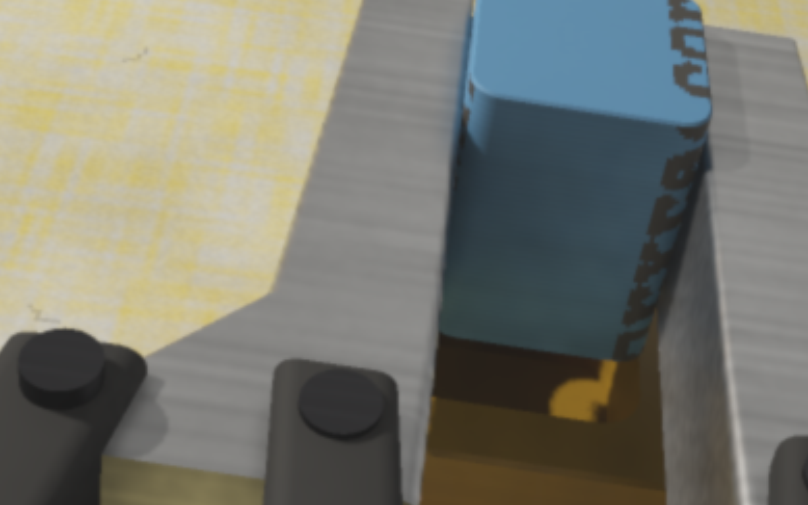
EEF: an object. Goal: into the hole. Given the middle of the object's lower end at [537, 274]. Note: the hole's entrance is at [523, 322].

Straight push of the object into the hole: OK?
Yes. It's lined up and straight, so slide it straight in.

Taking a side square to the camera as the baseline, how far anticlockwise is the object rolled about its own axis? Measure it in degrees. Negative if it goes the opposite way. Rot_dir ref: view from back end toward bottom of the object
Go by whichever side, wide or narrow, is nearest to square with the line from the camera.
7.4
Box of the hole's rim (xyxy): [397, 227, 641, 429]
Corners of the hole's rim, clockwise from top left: [419, 227], [635, 260], [641, 429], [397, 392]
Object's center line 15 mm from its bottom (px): [570, 131]
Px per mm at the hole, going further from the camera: 8.4
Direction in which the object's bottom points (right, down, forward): [-0.13, 0.81, 0.57]
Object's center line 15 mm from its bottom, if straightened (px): [570, 131]
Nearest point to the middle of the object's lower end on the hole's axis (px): [536, 268]
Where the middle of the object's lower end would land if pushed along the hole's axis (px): [525, 328]
